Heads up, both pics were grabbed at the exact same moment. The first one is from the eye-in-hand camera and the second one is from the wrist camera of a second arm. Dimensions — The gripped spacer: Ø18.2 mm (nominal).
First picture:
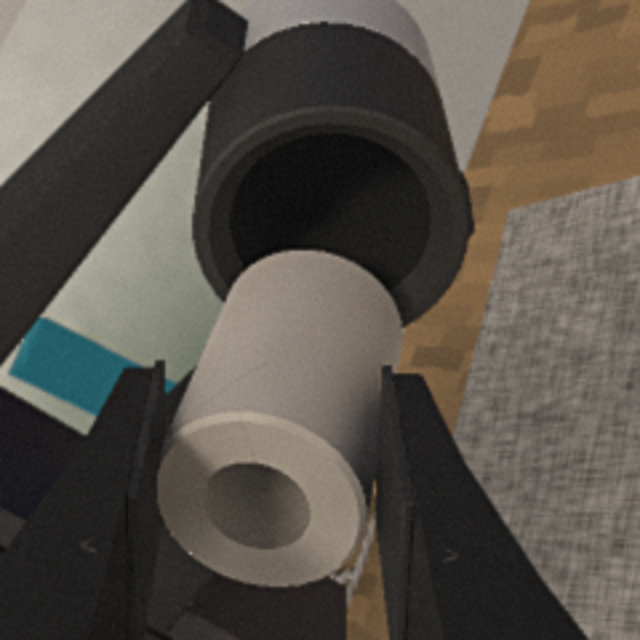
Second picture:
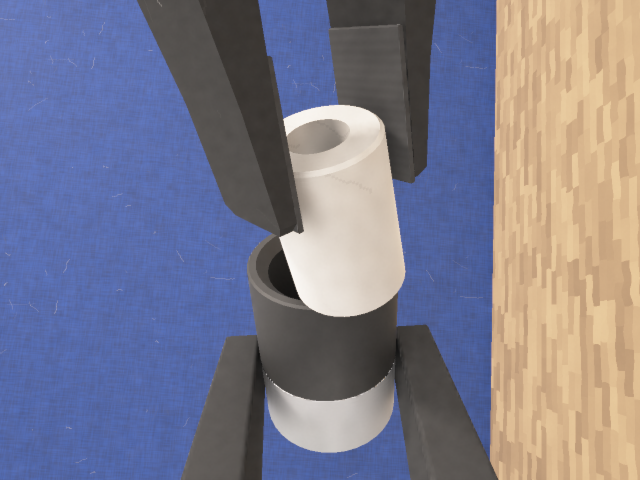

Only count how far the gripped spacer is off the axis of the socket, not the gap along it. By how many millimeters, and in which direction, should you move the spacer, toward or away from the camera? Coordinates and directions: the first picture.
9.5 mm toward the camera

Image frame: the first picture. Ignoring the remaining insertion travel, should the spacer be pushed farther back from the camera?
No.

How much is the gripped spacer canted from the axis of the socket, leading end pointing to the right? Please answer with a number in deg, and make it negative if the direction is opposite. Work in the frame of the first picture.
11

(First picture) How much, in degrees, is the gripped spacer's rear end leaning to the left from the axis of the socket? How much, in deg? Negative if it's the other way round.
11

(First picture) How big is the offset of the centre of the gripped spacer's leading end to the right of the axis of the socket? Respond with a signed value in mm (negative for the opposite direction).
-2.2

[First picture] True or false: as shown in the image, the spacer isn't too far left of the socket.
False
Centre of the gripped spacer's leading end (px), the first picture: (312, 328)
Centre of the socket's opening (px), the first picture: (330, 233)
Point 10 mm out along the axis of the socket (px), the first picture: (333, 289)
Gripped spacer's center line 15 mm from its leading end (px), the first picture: (283, 421)
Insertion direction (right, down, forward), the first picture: [0.02, -0.44, 0.90]
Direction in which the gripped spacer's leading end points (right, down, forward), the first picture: [0.21, -0.42, 0.88]
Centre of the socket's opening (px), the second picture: (322, 258)
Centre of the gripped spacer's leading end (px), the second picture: (349, 274)
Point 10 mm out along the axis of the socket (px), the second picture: (319, 210)
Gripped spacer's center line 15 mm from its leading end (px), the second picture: (332, 202)
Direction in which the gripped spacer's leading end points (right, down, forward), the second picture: [0.20, 0.75, 0.63]
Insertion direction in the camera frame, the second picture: [0.05, 0.83, 0.55]
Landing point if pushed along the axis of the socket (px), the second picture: (350, 286)
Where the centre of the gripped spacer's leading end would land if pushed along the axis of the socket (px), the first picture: (312, 314)

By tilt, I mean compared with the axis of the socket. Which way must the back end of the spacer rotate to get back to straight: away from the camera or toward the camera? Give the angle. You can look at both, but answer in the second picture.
Away from the camera, 6°

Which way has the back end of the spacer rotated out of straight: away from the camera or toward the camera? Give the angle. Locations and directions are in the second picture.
Toward the camera, 6°
